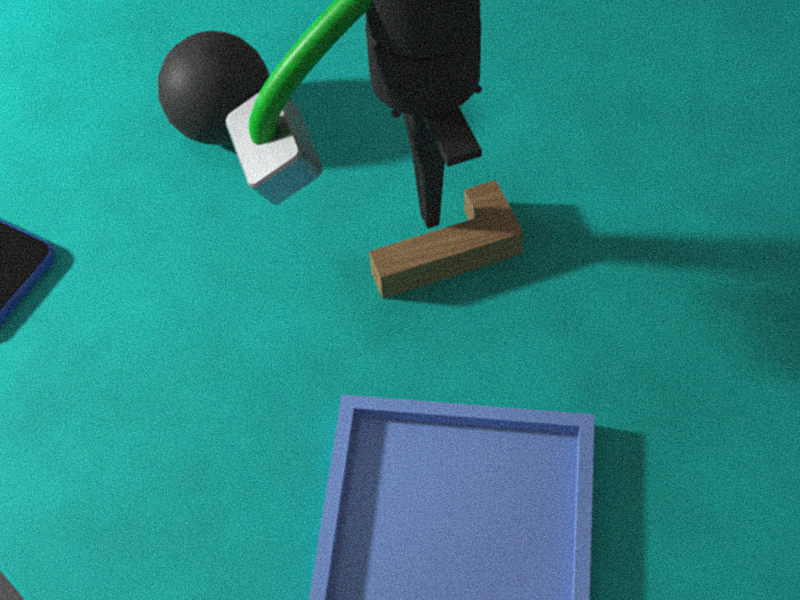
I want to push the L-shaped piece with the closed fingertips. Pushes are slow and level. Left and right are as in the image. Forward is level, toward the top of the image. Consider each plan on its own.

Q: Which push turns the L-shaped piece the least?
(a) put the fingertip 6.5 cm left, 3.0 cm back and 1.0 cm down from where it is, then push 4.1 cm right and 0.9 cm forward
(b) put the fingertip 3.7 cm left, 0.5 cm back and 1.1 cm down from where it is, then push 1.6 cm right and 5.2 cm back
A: (a)
